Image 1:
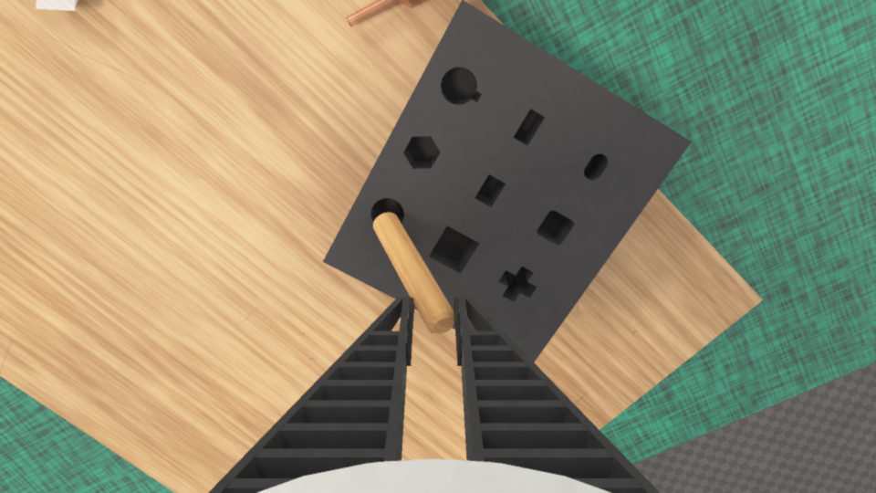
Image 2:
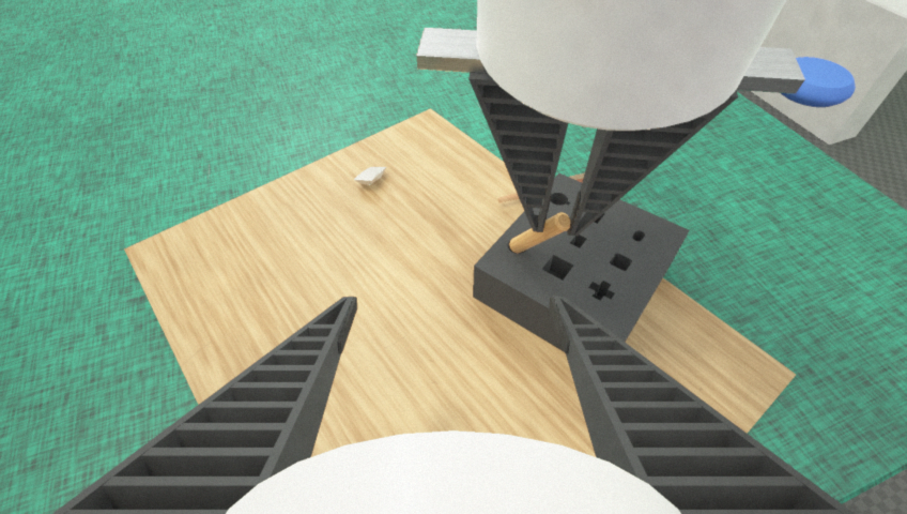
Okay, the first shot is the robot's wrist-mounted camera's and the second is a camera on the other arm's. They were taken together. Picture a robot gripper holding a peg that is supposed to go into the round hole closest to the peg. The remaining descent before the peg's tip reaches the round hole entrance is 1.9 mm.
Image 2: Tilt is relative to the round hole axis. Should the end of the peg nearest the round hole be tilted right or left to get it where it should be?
right

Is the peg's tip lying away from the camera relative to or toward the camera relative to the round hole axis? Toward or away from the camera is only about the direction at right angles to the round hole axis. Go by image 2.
toward

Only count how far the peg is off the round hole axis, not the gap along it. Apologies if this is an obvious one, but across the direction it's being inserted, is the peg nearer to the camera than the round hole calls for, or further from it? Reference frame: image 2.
nearer

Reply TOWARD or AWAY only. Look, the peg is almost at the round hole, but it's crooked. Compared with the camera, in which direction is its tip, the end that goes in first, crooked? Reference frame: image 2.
AWAY

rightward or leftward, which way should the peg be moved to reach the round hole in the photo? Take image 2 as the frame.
rightward

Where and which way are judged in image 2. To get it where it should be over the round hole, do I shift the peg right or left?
right
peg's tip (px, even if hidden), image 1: (384, 221)
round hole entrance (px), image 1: (387, 214)
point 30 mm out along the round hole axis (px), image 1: (379, 242)
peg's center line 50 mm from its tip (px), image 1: (443, 325)
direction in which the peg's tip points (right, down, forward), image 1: [-0.40, -0.63, 0.67]
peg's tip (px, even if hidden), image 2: (515, 245)
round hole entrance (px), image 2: (517, 245)
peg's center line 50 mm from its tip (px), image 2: (564, 221)
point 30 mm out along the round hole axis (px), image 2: (522, 208)
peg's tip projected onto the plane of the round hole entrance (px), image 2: (515, 248)
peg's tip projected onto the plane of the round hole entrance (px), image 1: (384, 219)

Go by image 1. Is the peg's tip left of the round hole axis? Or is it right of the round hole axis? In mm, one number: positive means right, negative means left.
-0.4

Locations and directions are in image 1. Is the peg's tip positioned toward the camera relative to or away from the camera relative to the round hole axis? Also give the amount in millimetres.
away, 2.1 mm
